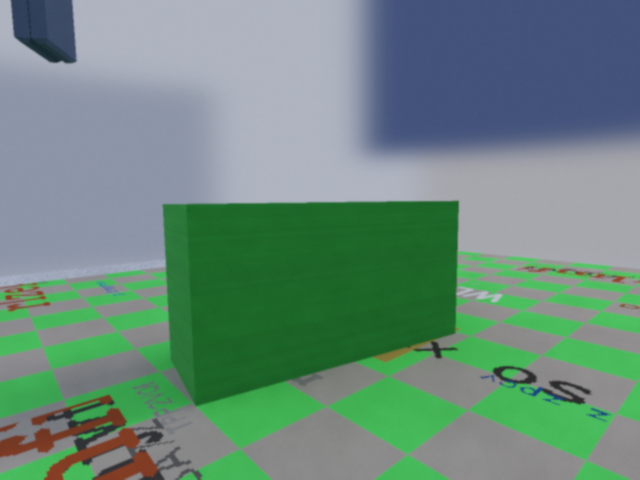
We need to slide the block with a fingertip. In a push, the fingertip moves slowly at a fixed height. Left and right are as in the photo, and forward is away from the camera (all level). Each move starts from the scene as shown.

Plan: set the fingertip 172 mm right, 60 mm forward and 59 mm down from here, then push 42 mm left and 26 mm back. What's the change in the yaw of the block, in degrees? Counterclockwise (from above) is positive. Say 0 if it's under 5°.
-8

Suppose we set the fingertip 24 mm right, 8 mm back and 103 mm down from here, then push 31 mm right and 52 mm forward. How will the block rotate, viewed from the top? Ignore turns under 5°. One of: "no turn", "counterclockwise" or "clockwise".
clockwise

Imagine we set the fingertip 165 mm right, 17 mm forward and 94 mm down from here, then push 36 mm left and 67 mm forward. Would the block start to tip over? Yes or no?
No

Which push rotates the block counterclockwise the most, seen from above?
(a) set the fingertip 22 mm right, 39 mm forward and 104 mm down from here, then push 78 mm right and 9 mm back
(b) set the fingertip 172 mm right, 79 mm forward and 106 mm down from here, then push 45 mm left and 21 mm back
(a)

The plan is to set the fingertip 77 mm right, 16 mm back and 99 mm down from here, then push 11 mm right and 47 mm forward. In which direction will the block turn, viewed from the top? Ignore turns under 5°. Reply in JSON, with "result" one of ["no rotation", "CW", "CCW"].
{"result": "CW"}

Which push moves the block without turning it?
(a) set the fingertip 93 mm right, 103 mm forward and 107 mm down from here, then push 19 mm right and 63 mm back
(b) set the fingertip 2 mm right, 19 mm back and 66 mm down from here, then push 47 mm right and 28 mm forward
(b)

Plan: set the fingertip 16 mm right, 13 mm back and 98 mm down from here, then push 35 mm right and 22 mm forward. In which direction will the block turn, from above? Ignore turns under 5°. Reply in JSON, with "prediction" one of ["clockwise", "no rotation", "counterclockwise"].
{"prediction": "no rotation"}

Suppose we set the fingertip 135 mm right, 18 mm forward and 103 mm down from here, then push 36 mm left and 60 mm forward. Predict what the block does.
It slides, and turns counterclockwise by about 50° (seen from above).

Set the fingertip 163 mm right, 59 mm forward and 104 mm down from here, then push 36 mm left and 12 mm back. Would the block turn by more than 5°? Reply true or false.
false

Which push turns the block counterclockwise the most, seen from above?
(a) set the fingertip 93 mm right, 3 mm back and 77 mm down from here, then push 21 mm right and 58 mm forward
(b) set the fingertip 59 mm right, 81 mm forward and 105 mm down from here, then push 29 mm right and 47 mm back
(a)
